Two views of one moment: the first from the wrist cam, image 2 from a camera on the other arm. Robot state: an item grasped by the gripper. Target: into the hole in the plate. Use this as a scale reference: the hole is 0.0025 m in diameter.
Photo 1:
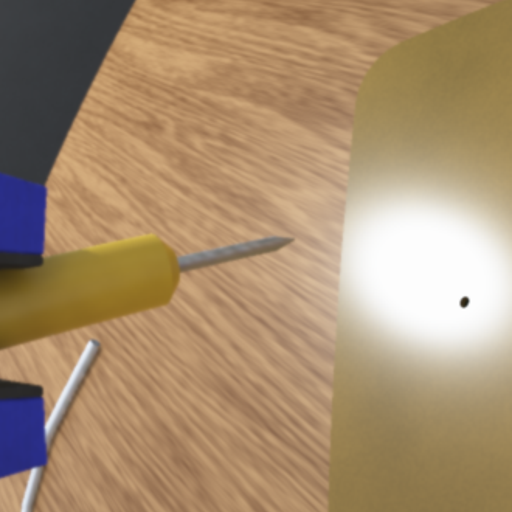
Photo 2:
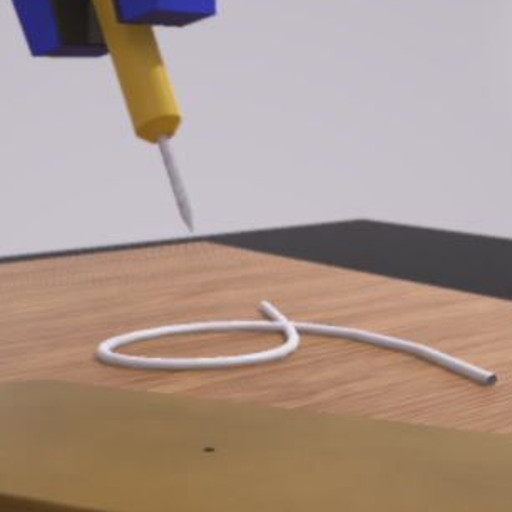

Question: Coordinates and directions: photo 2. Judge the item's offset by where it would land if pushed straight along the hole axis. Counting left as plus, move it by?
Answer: -3.2 mm

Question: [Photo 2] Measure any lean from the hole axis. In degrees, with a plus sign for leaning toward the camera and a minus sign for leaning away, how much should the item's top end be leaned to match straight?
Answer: +24°

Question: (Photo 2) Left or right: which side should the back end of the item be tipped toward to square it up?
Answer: Right

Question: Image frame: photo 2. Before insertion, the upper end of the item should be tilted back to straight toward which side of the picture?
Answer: Right
